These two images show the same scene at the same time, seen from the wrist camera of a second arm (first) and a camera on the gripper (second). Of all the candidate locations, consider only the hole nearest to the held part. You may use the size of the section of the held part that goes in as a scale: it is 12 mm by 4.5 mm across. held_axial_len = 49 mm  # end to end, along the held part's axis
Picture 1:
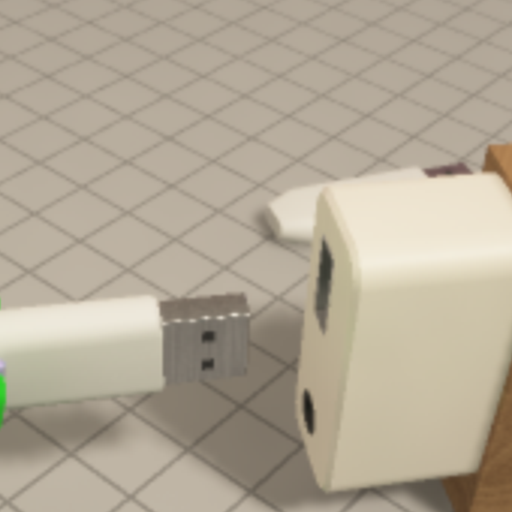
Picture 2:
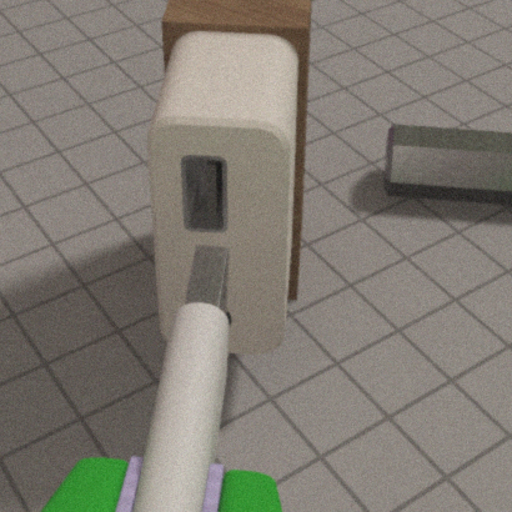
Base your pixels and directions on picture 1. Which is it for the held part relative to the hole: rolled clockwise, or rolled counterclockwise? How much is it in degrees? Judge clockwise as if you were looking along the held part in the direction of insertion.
Clockwise, 2.4°
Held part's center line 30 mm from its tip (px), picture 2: [180, 463]
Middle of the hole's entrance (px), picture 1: [323, 285]
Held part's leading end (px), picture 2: [211, 277]
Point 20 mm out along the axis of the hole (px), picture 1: [179, 300]
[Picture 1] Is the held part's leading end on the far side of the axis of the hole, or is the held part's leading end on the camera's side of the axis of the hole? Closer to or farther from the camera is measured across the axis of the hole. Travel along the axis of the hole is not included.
Far side
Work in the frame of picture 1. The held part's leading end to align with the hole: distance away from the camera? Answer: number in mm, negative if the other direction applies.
-2.0
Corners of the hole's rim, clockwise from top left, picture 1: [323, 237], [333, 260], [324, 332], [315, 309]
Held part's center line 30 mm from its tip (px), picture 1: [24, 359]
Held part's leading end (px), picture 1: [246, 334]
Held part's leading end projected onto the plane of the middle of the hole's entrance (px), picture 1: [324, 326]
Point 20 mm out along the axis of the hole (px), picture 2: [185, 293]
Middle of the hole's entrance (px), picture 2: [204, 194]
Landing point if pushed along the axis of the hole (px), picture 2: [220, 225]
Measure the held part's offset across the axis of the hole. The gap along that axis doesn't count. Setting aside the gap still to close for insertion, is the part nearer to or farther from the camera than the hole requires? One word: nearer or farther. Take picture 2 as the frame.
farther
